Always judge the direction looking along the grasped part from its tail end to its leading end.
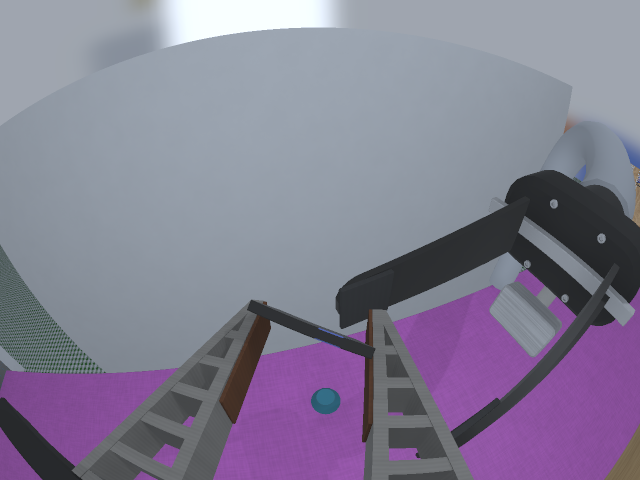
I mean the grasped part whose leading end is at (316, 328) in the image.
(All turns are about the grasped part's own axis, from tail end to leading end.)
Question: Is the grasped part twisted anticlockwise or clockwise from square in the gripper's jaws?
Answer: Clockwise
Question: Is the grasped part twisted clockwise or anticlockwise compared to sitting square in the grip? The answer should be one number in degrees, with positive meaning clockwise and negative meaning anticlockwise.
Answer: 17
